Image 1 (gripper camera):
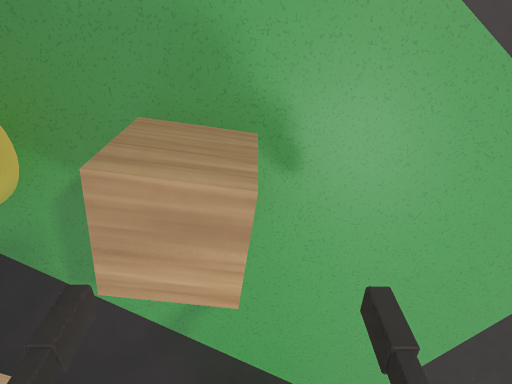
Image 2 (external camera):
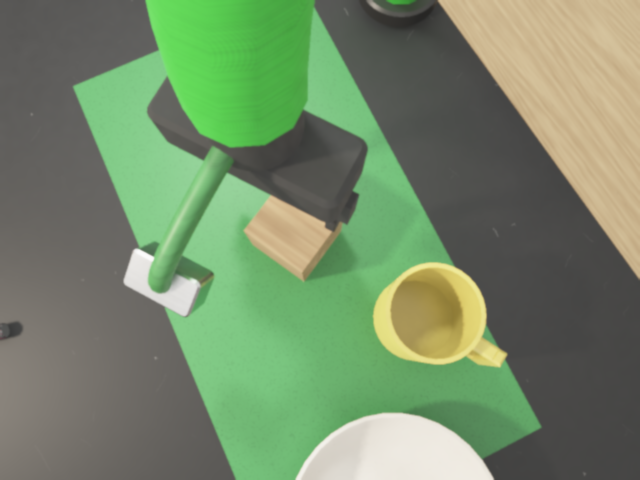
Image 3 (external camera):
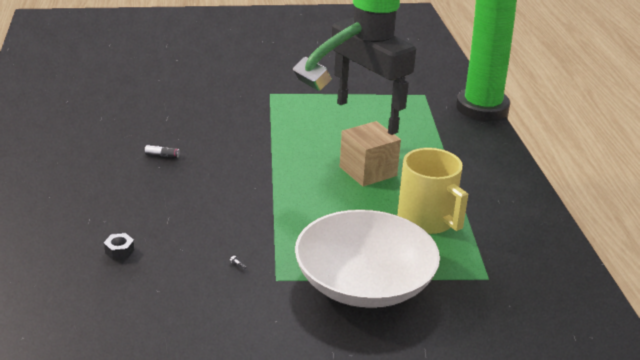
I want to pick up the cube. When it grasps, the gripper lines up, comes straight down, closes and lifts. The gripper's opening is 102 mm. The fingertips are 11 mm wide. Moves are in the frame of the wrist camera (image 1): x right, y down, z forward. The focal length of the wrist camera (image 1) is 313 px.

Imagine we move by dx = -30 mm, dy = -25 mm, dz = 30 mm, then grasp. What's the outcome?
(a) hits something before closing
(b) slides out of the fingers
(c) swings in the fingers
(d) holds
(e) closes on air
d
